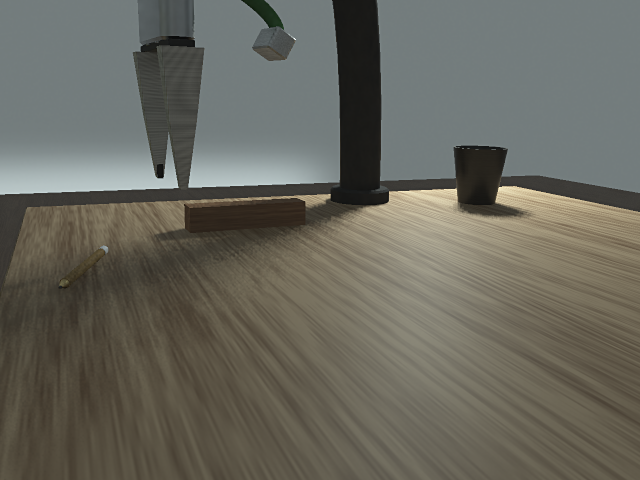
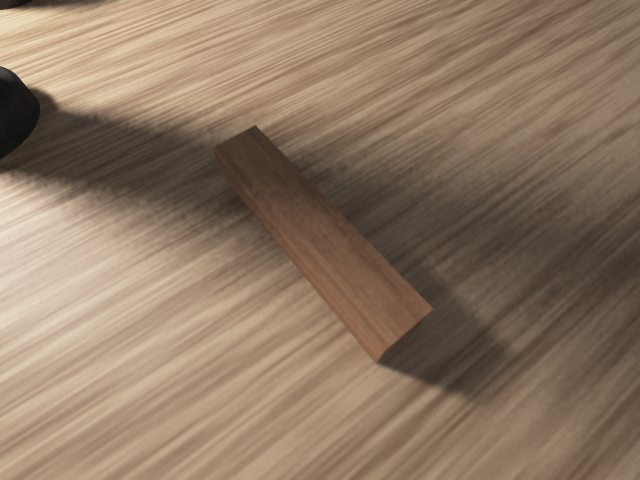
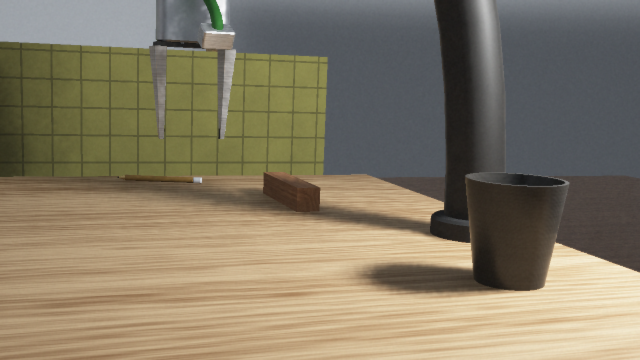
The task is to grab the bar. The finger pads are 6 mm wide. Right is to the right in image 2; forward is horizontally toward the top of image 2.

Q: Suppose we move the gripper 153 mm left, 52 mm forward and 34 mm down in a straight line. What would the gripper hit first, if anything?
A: Nothing
